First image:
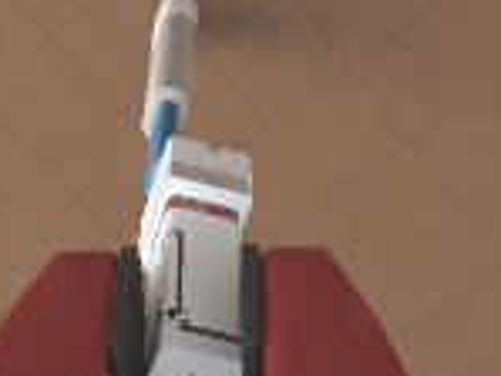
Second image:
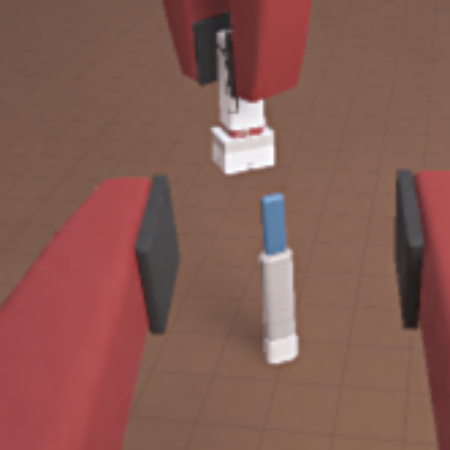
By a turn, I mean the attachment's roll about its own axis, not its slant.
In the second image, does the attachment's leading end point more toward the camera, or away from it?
Away
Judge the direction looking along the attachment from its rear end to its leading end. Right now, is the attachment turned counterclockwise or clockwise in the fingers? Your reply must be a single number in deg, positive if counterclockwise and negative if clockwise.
-19
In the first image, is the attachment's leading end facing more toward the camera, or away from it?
Away
